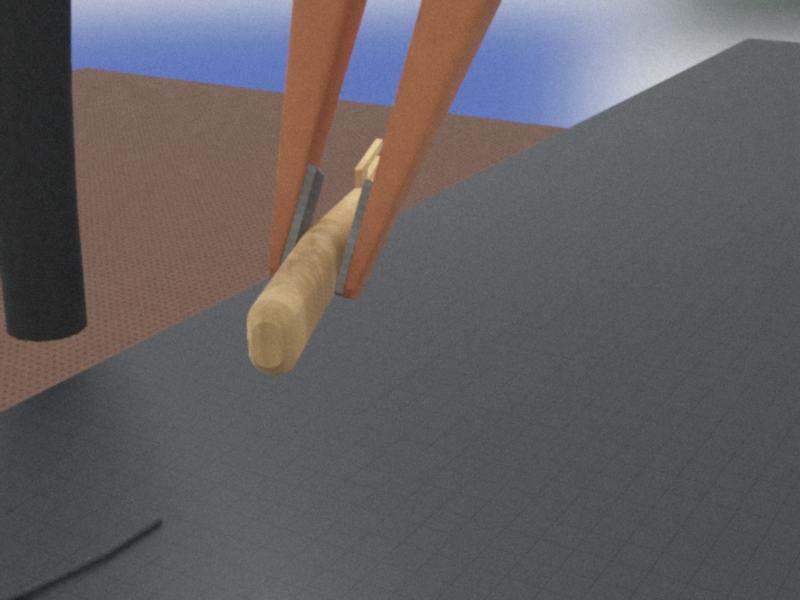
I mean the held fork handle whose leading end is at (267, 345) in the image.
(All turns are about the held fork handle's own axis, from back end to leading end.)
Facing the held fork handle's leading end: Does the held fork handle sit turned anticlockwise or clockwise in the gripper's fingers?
anticlockwise
